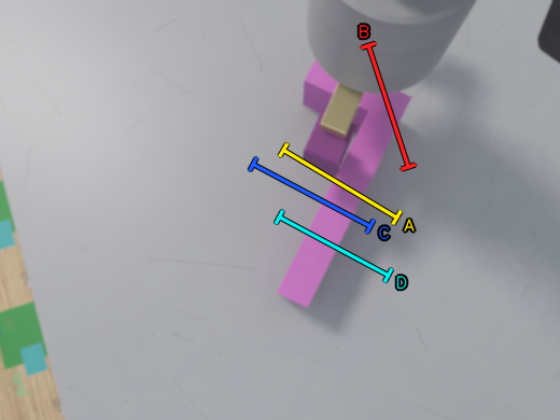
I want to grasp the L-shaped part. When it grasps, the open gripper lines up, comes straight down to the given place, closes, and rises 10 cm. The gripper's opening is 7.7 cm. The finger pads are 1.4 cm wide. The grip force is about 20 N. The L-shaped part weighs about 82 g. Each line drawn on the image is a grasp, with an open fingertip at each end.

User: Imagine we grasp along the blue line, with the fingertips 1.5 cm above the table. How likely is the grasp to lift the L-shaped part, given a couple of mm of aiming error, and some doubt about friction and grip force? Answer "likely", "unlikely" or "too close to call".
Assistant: likely
